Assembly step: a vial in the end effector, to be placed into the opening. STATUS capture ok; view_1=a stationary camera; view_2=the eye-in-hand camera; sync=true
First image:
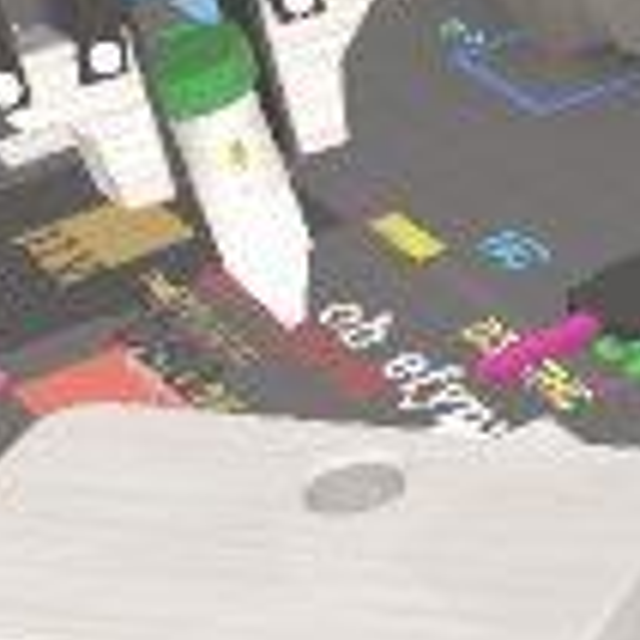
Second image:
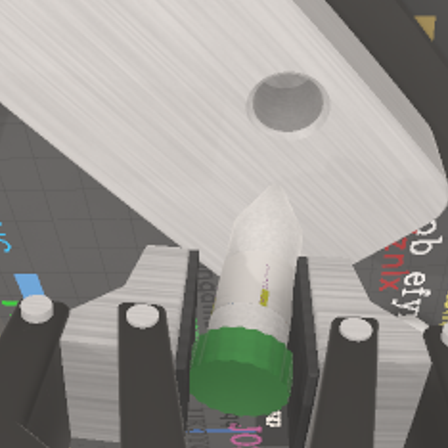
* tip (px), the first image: (293,319)
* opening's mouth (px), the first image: (352,481)
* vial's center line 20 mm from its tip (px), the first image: (250,208)
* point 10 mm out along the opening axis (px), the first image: (341,426)
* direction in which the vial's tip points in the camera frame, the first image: [0.25, 0.74, 0.63]
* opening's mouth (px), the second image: (288,107)
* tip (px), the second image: (275,190)
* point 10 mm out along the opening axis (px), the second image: (290,133)
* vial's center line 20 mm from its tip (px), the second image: (261,264)
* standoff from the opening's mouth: 0.0299 m
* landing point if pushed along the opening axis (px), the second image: (272,105)
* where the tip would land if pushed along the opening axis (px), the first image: (329,487)

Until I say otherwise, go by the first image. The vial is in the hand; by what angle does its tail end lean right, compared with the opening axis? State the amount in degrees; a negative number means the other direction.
-8

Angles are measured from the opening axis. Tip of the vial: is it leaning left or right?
Right.

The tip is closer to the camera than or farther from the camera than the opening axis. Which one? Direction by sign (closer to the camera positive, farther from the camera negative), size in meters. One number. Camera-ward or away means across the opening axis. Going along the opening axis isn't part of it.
+0.0005

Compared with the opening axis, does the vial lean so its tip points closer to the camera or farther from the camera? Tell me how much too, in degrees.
3° farther

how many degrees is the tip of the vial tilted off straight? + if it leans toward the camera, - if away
-3°

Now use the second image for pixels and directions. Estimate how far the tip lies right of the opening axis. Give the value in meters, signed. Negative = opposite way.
-0.0036

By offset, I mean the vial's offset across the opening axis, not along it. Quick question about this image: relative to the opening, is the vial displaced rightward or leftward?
It's displaced leftward.
